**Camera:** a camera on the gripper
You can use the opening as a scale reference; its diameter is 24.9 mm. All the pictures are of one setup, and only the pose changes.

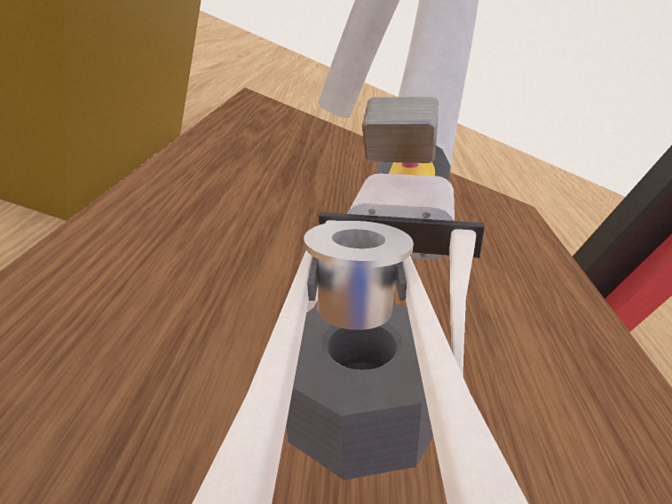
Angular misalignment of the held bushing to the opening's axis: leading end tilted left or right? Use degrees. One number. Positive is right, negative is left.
-3
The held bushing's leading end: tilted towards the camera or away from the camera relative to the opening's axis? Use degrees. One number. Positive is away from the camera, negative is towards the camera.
-4
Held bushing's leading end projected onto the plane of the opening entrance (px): x=355, y=354

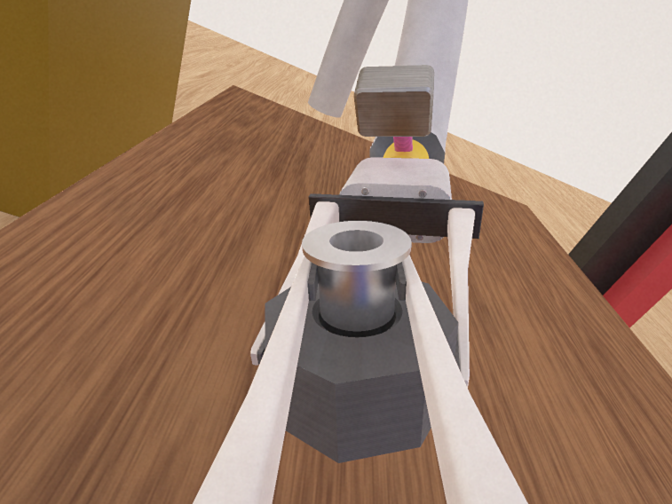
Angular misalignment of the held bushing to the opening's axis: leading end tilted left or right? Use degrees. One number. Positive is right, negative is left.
0
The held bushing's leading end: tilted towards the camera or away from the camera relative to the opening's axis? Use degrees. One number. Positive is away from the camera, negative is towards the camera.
0
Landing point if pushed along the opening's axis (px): x=357, y=308

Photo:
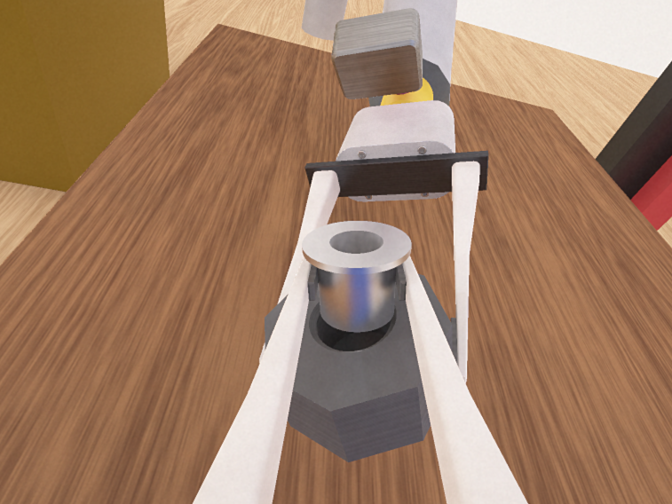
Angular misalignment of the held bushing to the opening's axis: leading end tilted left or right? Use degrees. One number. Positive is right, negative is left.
-10
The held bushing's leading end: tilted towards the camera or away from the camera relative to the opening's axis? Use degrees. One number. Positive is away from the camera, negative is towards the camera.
-9
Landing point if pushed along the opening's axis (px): x=358, y=314

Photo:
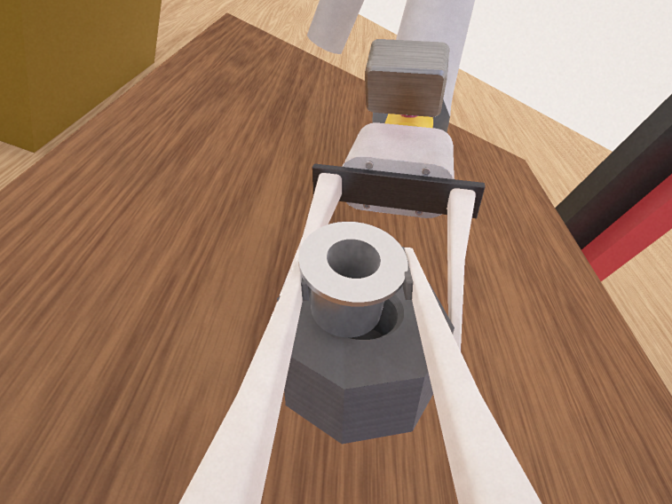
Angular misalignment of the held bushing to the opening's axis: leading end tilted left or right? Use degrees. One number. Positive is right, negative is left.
-4
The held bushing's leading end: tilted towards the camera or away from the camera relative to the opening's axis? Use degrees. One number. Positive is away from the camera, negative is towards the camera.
10
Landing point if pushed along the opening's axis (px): x=345, y=314

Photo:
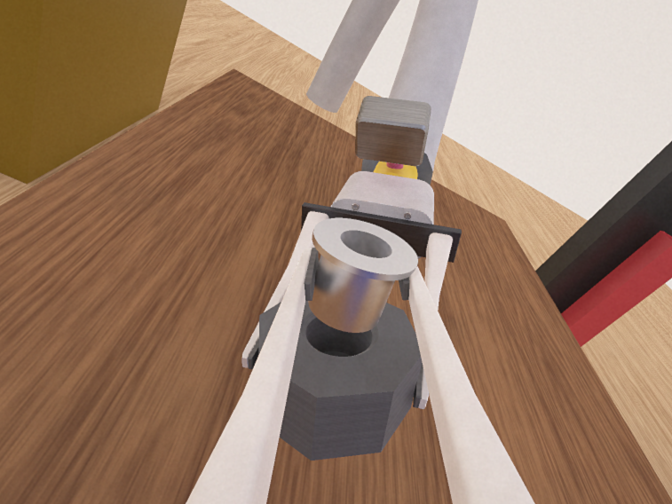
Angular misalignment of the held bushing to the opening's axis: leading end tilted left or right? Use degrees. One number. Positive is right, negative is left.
-10
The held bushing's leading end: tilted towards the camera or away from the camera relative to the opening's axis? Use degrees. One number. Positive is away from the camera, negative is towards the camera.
0
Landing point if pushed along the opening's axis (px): x=339, y=350

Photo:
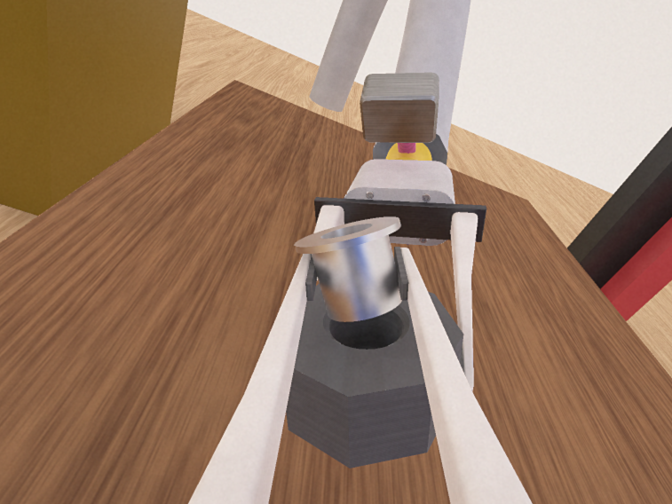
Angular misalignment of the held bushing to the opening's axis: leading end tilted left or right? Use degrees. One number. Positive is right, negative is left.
13
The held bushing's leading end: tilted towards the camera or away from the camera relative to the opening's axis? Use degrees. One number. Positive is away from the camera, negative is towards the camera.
-14
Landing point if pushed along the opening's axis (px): x=365, y=330

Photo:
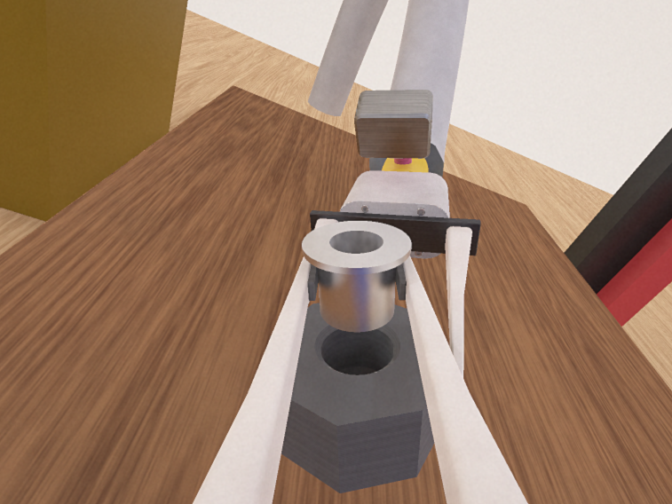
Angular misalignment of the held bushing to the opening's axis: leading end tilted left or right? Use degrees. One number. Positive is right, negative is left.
0
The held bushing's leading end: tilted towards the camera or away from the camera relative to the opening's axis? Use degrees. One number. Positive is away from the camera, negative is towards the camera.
0
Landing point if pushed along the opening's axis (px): x=357, y=343

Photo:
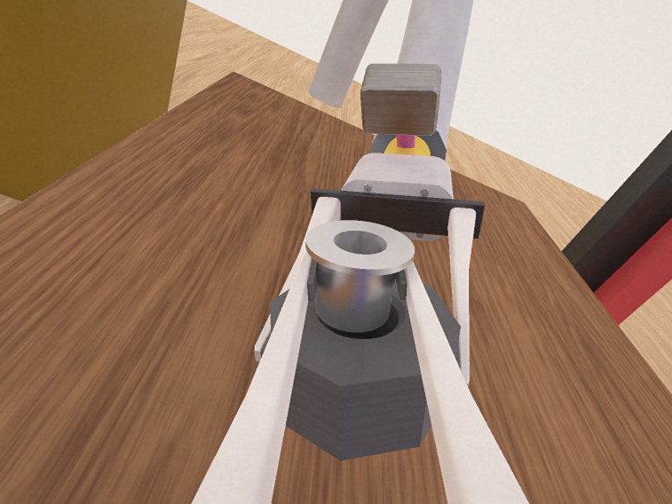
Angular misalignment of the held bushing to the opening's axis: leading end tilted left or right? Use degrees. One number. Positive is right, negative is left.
-5
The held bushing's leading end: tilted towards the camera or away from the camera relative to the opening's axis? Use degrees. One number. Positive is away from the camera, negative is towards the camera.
0
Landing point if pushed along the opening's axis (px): x=352, y=311
